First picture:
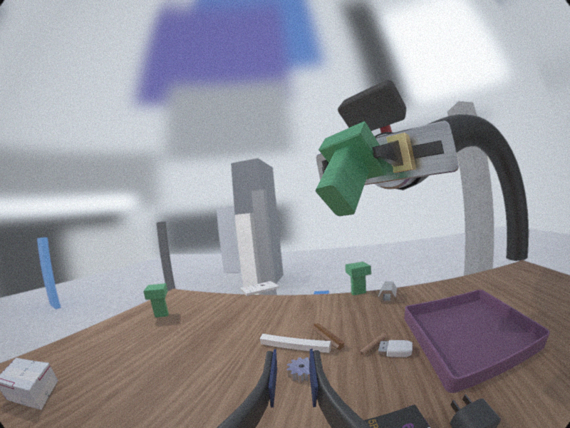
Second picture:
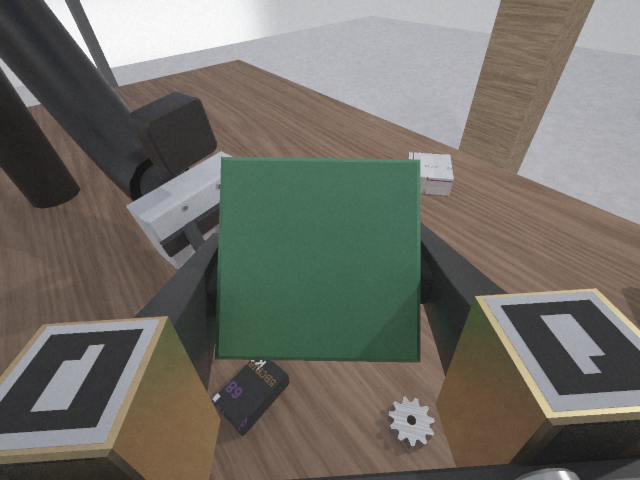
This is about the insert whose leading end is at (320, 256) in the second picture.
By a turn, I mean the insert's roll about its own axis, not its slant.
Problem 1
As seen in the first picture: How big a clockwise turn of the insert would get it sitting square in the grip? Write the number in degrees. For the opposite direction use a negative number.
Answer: 4
